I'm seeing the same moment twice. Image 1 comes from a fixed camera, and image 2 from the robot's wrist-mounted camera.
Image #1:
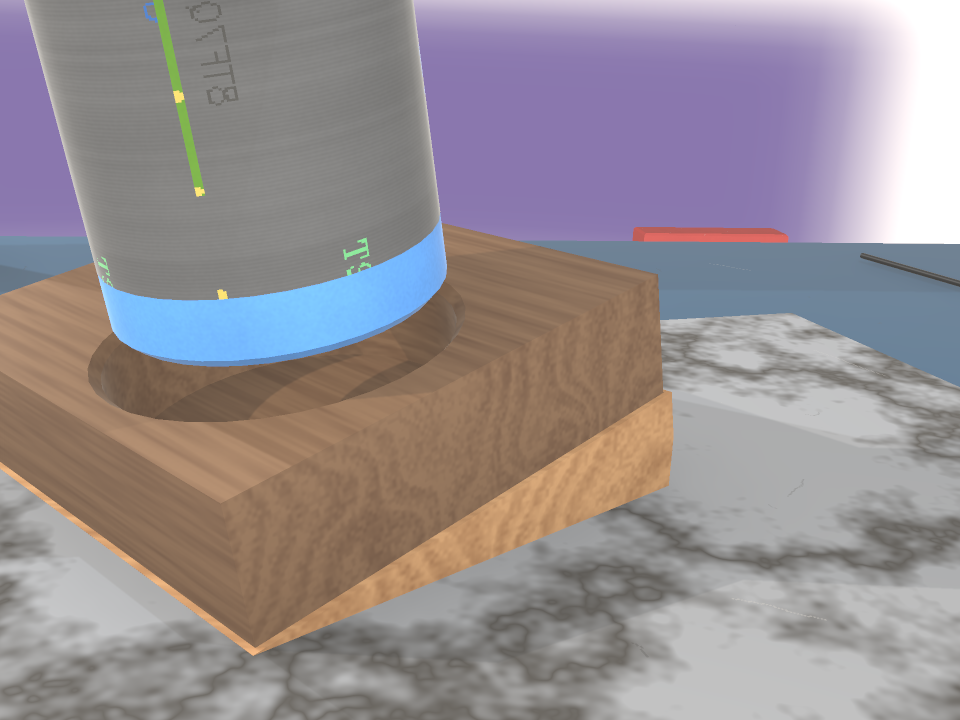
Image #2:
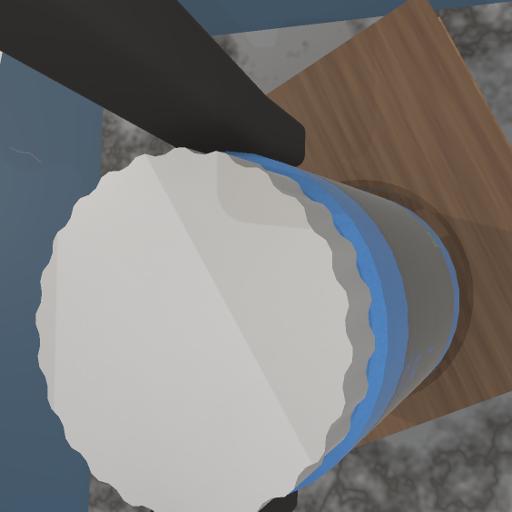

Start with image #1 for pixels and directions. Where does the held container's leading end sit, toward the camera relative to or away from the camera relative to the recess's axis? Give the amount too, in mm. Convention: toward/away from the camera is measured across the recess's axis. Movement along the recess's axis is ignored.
1 mm toward
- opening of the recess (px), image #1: [279, 331]
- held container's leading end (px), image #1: [283, 297]
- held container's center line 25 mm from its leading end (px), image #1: [259, 173]
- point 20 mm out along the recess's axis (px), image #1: [260, 236]
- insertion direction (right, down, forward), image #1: [0.11, 0.90, 0.43]
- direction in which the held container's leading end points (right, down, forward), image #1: [0.11, 0.90, 0.43]
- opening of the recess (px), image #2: [355, 291]
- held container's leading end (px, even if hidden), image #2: [354, 297]
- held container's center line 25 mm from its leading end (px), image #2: [328, 302]
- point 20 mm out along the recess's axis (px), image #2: [336, 295]
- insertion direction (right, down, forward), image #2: [0.42, 0.01, 0.91]
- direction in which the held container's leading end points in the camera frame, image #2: [0.42, 0.01, 0.91]
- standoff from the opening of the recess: 7 mm
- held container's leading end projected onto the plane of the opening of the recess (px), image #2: [361, 295]
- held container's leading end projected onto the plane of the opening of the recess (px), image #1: [289, 331]

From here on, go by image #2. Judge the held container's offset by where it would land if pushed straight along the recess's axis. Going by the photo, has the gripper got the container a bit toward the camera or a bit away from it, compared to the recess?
A bit toward the camera, 2 mm.

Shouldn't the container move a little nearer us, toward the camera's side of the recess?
No
